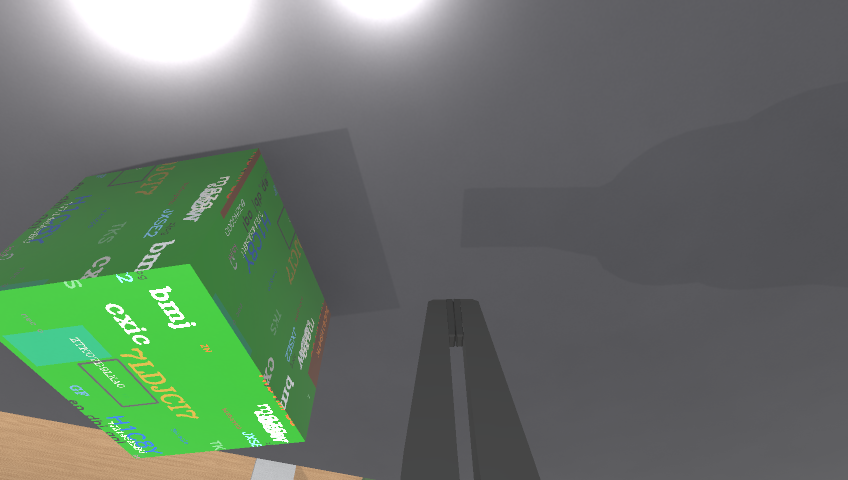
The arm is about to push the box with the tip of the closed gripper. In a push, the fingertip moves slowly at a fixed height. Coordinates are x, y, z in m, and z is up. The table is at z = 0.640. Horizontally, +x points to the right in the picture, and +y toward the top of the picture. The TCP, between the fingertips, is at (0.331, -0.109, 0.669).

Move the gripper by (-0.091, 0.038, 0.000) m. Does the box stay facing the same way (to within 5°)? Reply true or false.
false

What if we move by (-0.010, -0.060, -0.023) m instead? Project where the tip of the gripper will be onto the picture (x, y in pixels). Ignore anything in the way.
(420, 361)

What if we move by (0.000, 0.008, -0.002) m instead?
(453, 283)

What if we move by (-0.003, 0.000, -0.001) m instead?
(441, 302)

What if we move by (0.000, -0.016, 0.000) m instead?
(450, 337)

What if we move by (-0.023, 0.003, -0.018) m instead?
(382, 259)

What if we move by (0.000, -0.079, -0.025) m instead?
(442, 382)

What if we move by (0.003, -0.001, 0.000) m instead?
(460, 305)

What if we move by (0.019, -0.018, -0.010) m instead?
(502, 318)
